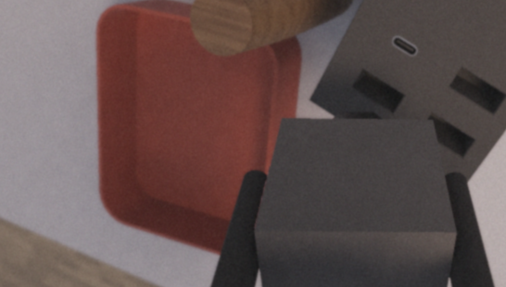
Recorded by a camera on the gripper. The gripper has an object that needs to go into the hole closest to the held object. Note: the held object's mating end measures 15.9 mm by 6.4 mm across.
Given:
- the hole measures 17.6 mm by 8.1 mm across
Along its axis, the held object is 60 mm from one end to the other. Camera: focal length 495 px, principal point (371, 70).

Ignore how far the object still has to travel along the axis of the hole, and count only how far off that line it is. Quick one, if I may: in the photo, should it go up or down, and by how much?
Up, 3.8 mm
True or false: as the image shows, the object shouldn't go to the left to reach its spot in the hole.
True
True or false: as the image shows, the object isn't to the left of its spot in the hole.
False
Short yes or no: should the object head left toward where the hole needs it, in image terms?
No
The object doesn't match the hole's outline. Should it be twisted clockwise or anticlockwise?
clockwise
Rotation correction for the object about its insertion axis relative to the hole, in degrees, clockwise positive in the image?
+26
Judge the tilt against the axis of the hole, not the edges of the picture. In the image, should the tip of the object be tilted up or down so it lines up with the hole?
down
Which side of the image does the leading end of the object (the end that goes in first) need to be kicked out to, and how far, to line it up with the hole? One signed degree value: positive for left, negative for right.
-15°
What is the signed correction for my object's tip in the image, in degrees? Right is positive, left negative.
15°
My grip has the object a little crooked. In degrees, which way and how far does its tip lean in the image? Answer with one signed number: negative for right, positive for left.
15°
